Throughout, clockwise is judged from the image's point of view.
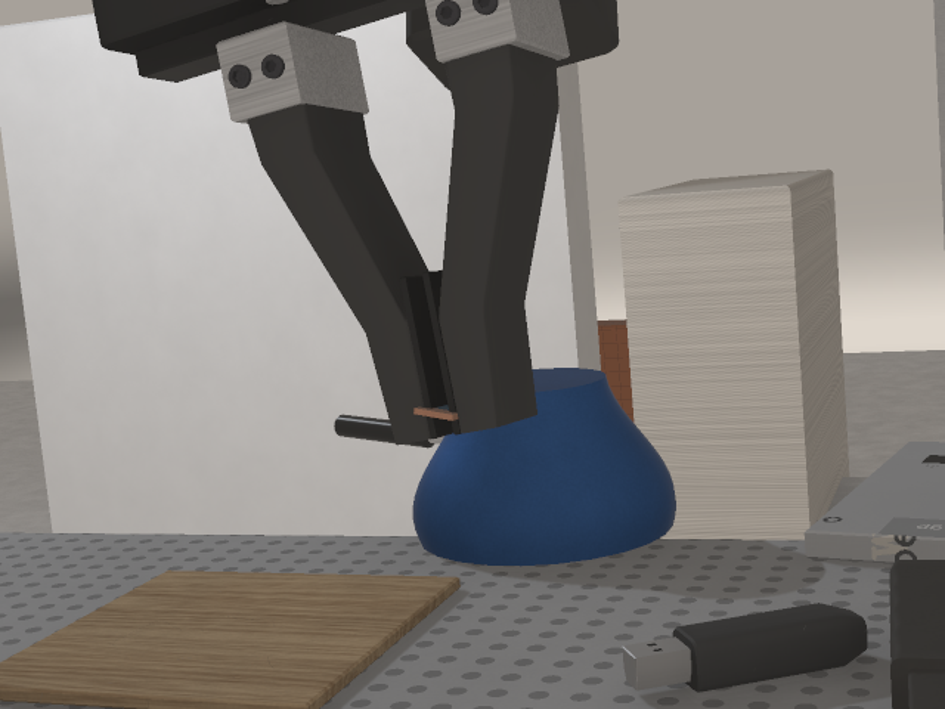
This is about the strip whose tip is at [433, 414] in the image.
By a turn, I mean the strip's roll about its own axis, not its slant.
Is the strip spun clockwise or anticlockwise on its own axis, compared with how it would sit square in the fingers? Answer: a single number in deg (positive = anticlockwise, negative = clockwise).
-19

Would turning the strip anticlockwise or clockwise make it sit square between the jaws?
anticlockwise
